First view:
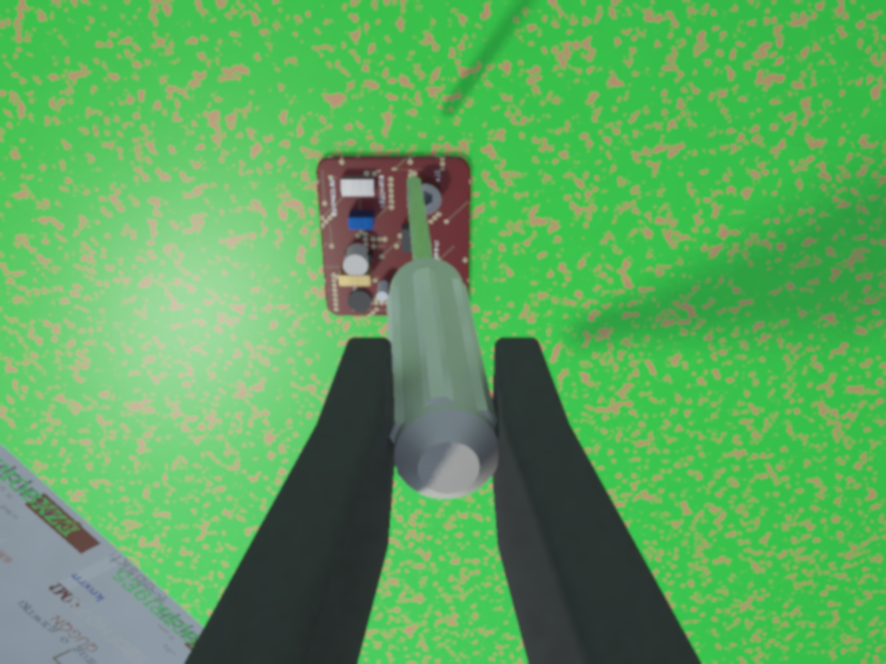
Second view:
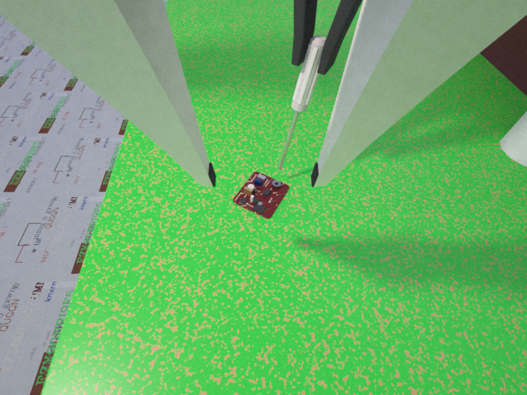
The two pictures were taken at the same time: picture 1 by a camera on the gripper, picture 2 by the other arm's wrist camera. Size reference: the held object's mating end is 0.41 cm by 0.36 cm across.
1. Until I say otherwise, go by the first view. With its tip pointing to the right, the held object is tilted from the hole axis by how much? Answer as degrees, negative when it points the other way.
-3
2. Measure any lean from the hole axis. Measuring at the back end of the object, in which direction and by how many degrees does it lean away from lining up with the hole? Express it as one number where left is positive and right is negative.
-3°
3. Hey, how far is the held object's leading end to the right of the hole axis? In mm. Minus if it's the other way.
-3.3
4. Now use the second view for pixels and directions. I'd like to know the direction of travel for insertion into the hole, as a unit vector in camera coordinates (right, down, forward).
[-0.09, 0.62, 0.78]
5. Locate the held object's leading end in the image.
[279, 169]
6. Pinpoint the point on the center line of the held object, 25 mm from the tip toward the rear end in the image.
[285, 151]
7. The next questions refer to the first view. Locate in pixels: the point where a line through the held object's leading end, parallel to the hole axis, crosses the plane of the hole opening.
[414, 167]
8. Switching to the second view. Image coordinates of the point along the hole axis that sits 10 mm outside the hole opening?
[277, 176]
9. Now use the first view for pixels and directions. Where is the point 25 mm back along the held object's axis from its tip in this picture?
[417, 211]
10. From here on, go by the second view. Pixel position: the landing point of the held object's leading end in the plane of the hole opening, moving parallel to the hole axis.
[278, 176]
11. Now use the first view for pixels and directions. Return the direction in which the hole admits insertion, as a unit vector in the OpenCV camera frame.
[0.00, -0.51, 0.86]
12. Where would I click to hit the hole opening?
[424, 199]
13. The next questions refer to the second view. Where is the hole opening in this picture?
[276, 183]
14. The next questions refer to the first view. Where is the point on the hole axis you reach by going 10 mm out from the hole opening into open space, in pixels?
[424, 213]
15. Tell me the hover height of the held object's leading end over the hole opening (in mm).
11.6 mm
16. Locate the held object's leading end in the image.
[413, 182]
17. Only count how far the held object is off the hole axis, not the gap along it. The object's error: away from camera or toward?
Toward the camera.
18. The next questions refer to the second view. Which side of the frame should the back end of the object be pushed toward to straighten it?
Left
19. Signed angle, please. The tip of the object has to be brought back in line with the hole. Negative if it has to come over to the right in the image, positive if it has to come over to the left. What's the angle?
-5°
